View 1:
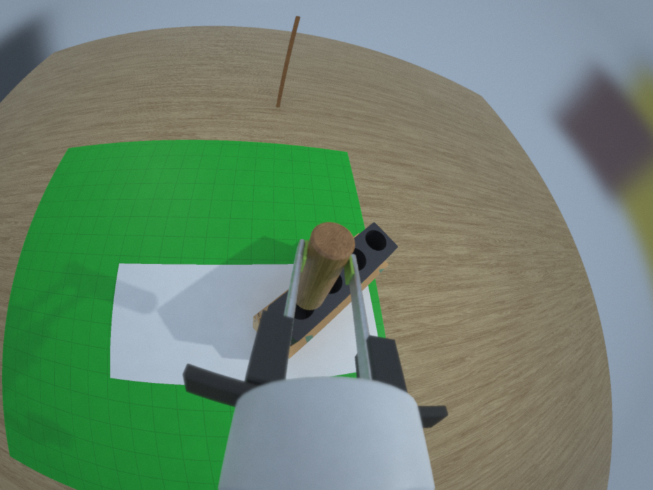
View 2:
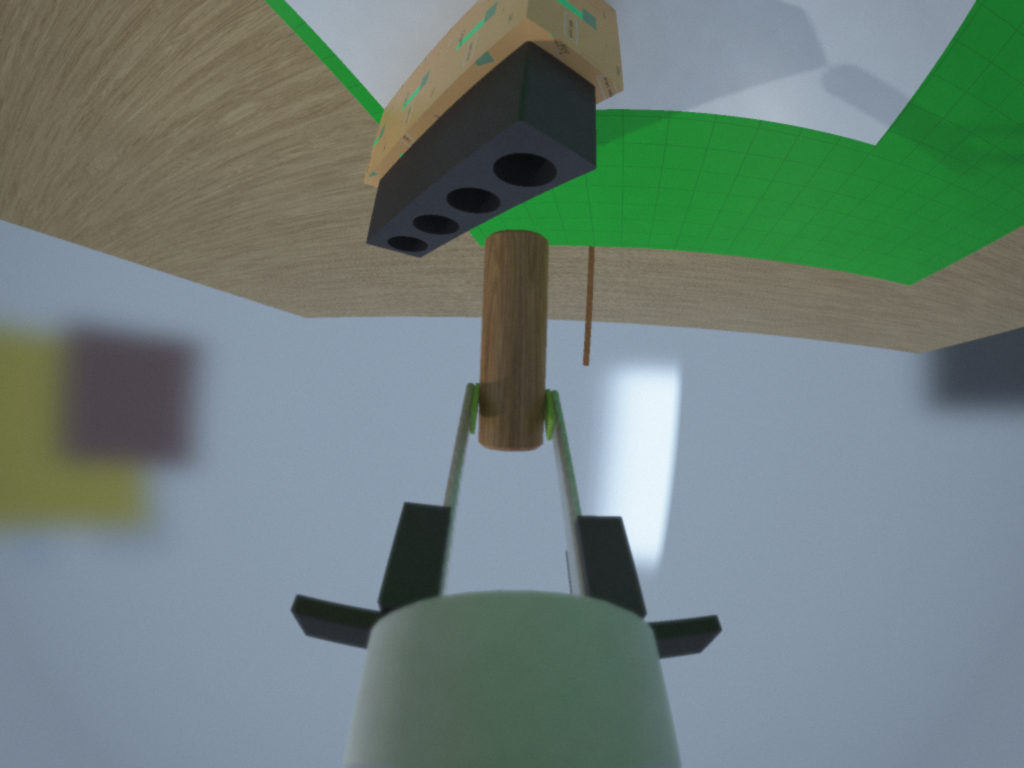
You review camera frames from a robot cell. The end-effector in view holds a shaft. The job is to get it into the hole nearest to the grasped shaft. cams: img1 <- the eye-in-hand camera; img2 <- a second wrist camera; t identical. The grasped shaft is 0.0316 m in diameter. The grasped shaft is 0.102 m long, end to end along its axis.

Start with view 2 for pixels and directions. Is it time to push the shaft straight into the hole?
No. Swing the shaft's back end 3 deg left and 5 deg towards the camera, pivoting on its tip. Then push it straight in.
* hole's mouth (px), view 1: (300, 305)
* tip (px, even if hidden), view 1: (308, 295)
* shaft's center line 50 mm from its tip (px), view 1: (318, 273)
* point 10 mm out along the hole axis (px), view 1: (302, 303)
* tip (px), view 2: (517, 238)
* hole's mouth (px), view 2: (524, 171)
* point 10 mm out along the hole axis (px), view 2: (523, 186)
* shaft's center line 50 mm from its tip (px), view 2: (513, 338)
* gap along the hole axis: 41.1 mm
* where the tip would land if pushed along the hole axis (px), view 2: (523, 170)
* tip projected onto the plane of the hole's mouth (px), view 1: (301, 306)
